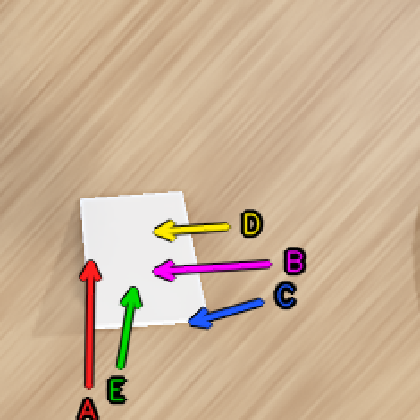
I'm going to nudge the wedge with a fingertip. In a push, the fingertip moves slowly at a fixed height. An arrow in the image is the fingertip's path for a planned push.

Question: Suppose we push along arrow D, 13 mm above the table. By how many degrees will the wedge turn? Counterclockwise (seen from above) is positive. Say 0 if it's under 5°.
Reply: 21
